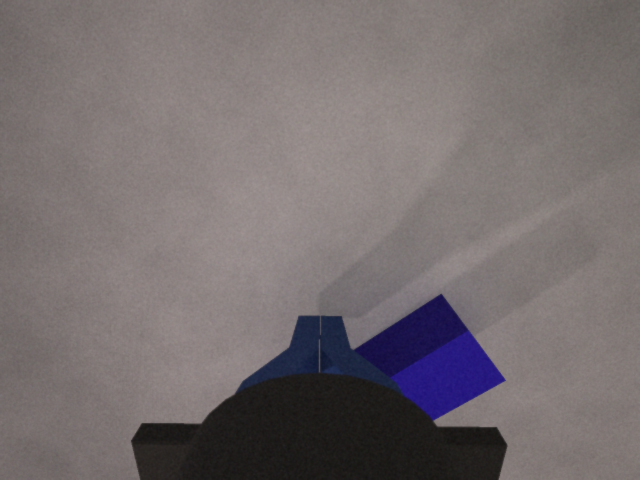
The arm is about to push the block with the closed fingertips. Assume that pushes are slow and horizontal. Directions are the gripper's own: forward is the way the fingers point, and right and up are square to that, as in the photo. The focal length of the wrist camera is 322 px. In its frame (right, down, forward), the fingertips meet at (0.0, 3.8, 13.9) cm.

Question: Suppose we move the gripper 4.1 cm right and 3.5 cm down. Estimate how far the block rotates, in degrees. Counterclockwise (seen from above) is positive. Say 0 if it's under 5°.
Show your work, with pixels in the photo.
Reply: The push goes from (320, 327) to (406, 394).
In the photo, it goes mostly right.
The center of mass is at (412, 368). Projected to the push's height, it's at (407, 356).
The push's line passes below the center of mass.
Pushing right, below the center of mass, turns it counterclockwise.
Answer: 67

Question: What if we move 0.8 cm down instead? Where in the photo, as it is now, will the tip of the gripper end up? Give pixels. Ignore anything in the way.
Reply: (319, 344)

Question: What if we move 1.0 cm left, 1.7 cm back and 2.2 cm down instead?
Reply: (293, 400)

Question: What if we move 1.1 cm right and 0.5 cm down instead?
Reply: (344, 338)
